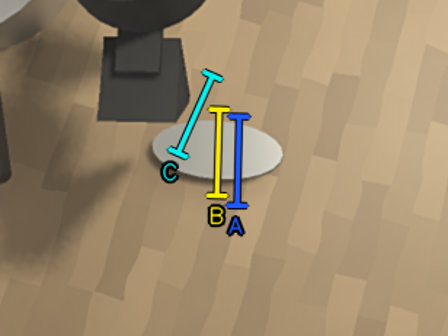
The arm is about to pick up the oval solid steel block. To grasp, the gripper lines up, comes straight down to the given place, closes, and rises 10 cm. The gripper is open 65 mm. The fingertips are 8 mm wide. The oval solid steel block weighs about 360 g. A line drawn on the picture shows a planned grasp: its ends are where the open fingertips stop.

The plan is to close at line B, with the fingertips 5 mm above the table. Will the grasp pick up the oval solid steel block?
Yes.
